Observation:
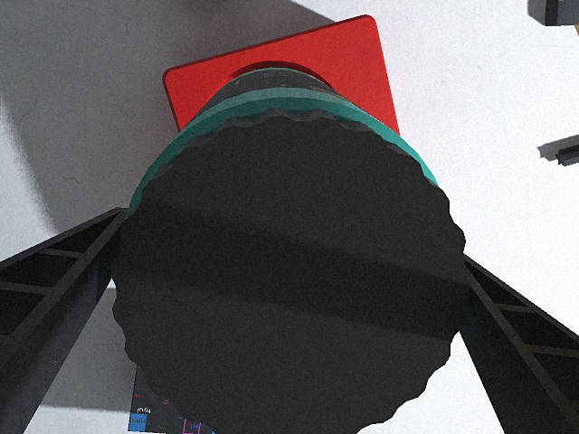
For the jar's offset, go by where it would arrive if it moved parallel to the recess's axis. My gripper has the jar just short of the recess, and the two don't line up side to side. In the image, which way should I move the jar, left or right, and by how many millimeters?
Right, 6.3 mm

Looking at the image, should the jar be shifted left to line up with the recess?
No

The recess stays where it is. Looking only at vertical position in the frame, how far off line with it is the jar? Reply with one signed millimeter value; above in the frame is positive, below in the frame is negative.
+1.7 mm

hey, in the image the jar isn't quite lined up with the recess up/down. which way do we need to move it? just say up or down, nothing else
down

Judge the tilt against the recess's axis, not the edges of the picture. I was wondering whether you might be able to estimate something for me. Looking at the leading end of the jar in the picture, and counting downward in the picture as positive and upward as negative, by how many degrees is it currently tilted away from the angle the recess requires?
-2°

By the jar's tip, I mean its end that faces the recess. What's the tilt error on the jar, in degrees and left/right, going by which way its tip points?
6° right
